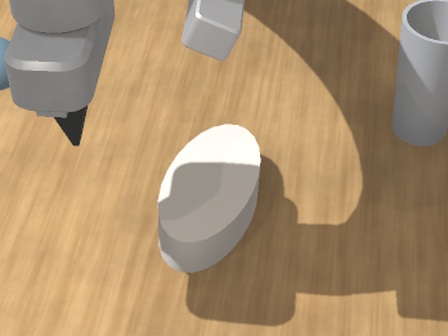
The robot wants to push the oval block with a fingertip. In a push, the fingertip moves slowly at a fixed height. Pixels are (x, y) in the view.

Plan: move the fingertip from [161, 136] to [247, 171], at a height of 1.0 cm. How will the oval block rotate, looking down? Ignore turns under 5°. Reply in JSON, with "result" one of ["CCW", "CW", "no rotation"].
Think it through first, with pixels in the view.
In the view, it goes mostly right.
The center of mass is at [209, 194]. Projected to the push's height, it's at [209, 201].
The push's line passes above the center of mass.
Pushing right, above the center of mass, turns it clockwise.
Answer: {"result": "CW"}
